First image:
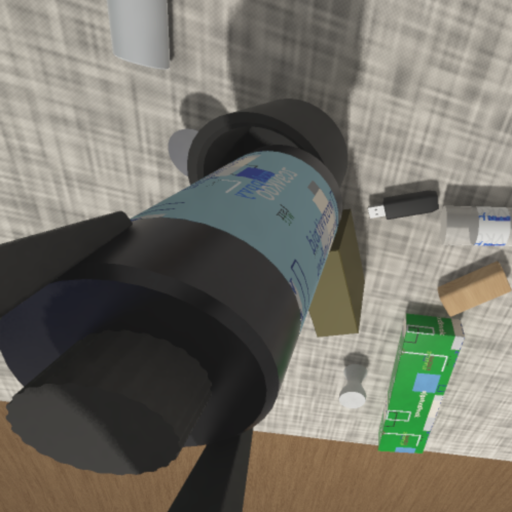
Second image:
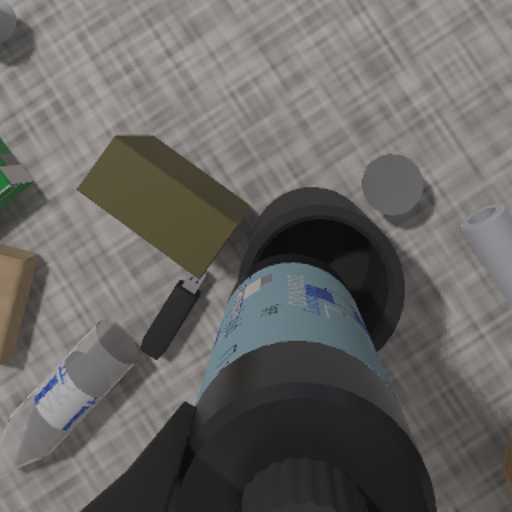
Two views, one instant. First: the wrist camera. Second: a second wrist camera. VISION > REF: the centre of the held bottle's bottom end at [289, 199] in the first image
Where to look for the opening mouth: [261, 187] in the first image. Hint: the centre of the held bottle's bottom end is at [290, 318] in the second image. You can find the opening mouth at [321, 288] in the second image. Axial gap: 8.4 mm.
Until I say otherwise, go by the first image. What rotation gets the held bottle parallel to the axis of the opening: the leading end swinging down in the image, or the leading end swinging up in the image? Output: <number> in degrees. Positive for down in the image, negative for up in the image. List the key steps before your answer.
Leading end at [289, 199]
50 mm back along its center line: [251, 245]
If it were straight, that would be at [252, 247]
The difference has a component of 1.7 px up in the image
At about 2.61 px/mm, that's 1.7 / 2.61 = 0.7 mm
Its back end leans asin(0.7 / 50) = 1° that way, so its leading end points down in the image
So: -1

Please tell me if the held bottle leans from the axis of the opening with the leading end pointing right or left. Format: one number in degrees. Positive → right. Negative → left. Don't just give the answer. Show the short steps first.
Leading end at [289, 199]
50 mm back along its center line: [251, 245]
If it were straight, that would be at [252, 247]
The difference has a component of 0.2 px left
At about 2.87 px/mm, that's 0.2 / 2.87 = 0.1 mm
Its back end leans asin(0.1 / 50) = 0° that way
So: 0

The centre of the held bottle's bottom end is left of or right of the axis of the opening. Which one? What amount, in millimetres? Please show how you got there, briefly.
Leading end at [289, 199], opening at [261, 187]
Gap along the axis ≈ 8.4 mm
Pushed straight in, it lands at [293, 194]
Its miss has a component of 30.4 px right
Scale that way ≈ 2.03 px/mm
Offset = 30.4 / 2.03 = 15.0 mm
So: Right, 15.0 mm

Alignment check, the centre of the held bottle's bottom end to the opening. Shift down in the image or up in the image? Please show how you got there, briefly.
Leading end at [289, 199], opening at [261, 187]
Gap along the axis ≈ 8.4 mm
Pushed straight in, it lands at [293, 194]
Its miss has a component of 6.9 px down in the image
Scale that way ≈ 2.0 px/mm
Offset = 6.9 / 2.0 = 3.4 mm
So: Up

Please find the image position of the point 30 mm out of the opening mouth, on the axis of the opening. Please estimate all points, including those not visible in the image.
[238, 209]

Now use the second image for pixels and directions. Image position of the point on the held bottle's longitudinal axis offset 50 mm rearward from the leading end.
[294, 377]

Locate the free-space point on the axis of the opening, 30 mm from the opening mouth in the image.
[326, 313]

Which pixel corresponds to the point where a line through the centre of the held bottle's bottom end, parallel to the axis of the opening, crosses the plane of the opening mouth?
[290, 310]
